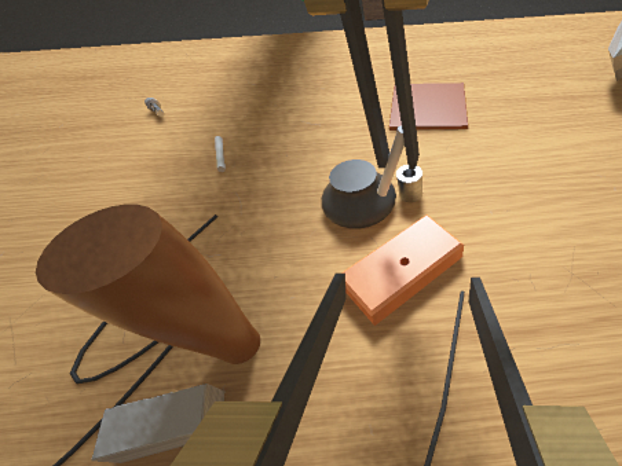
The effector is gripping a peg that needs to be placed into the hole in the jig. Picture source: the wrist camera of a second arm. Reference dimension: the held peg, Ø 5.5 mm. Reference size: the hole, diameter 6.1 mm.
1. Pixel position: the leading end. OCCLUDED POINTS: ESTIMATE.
[382, 192]

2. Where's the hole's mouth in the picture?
[404, 261]

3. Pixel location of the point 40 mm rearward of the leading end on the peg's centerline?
[402, 134]

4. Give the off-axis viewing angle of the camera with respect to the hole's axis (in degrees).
35 degrees

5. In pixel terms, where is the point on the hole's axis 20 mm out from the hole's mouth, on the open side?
[401, 240]

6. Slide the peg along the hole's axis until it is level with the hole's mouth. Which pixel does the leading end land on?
[387, 225]

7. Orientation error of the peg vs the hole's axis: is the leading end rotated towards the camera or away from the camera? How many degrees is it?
Away, 6 degrees

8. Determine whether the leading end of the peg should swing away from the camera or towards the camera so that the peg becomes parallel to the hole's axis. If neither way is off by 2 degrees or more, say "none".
Towards

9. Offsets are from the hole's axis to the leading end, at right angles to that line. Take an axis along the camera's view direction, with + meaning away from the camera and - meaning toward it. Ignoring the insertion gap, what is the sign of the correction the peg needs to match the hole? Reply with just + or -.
-

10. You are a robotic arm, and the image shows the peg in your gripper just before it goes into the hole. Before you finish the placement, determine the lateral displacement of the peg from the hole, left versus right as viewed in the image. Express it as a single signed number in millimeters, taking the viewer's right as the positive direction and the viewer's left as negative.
-6.6 mm

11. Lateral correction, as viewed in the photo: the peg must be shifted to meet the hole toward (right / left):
Right

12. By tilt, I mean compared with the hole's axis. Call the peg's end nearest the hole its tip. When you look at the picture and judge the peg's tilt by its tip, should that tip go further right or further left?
The tip should go further right.
